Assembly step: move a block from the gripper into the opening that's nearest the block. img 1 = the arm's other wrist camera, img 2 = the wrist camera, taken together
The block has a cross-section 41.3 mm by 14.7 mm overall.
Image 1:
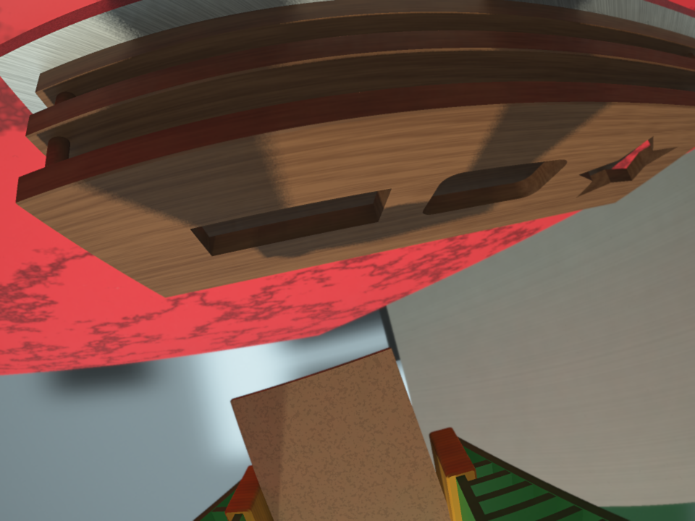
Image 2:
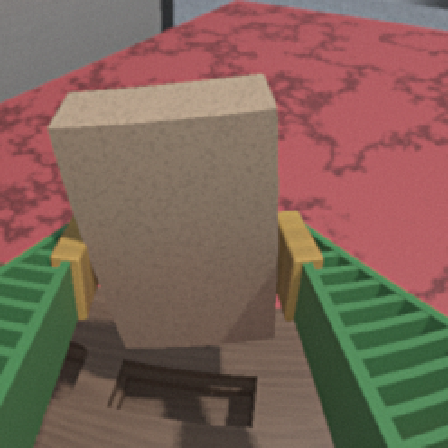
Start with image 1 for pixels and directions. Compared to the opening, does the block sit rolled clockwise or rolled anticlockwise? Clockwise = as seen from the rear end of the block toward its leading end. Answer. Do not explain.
Anticlockwise
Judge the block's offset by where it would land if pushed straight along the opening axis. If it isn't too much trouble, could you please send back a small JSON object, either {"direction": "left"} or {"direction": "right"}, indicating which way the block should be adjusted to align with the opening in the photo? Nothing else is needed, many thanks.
{"direction": "right"}
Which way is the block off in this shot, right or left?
It's off to the left.
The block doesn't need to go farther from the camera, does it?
No, it doesn't.
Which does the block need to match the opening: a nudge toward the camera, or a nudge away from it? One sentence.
It needs a nudge toward the camera.
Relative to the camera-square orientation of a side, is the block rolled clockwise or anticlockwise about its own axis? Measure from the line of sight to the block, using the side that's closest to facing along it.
Anticlockwise
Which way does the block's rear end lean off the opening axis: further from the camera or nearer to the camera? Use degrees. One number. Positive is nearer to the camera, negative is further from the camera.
0
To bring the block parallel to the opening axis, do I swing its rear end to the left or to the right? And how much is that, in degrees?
Left, 6 deg
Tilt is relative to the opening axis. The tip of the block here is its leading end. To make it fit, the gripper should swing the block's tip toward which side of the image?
Right
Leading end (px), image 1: (312, 373)
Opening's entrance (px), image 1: (293, 224)
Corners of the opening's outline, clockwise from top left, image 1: (189, 229), (391, 188), (378, 222), (211, 256)
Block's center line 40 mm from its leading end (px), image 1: (364, 514)
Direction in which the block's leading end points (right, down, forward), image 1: [-0.33, -0.91, 0.24]
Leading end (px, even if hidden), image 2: (199, 326)
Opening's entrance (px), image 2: (183, 394)
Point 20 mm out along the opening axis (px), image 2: (182, 372)
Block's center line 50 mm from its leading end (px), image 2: (178, 206)
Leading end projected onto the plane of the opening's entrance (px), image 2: (198, 375)
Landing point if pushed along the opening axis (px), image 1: (282, 238)
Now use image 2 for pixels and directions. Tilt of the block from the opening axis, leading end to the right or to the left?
Right
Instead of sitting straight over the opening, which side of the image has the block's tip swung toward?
Right
